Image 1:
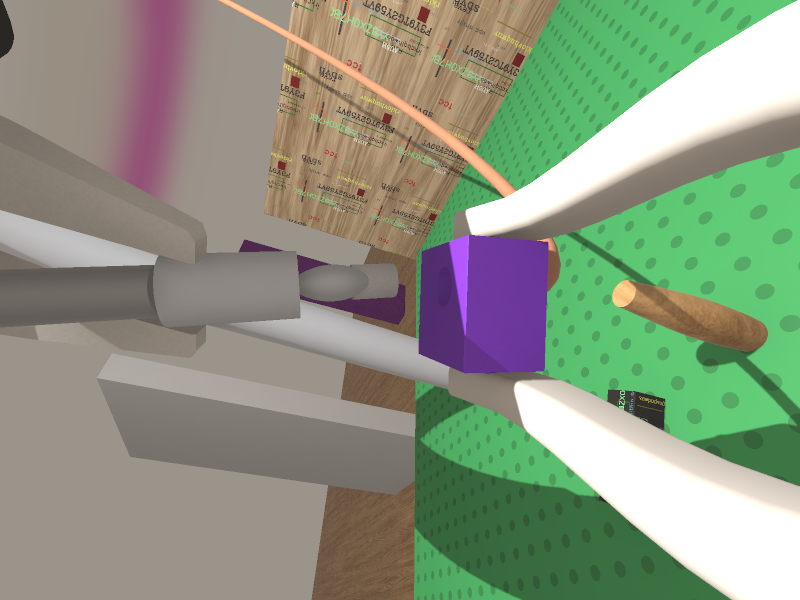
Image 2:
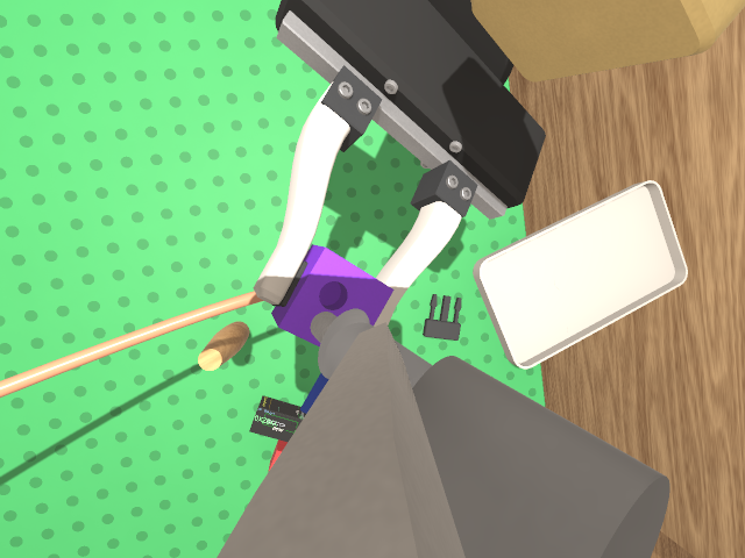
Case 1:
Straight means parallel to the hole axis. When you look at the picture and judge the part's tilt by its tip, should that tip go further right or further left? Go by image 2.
The tip should go further right.

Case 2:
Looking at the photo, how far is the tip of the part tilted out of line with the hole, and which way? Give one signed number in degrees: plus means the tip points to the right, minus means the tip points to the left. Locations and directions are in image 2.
-4°

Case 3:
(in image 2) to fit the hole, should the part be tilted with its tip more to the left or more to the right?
right

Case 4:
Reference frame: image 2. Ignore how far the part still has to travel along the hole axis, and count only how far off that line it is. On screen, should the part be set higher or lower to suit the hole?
higher

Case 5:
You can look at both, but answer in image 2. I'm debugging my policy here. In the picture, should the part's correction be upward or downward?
Upward

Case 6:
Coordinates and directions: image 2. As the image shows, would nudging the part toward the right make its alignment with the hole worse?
No

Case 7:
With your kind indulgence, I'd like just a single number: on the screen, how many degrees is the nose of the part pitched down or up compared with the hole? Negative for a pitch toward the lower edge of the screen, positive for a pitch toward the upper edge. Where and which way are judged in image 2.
+3°
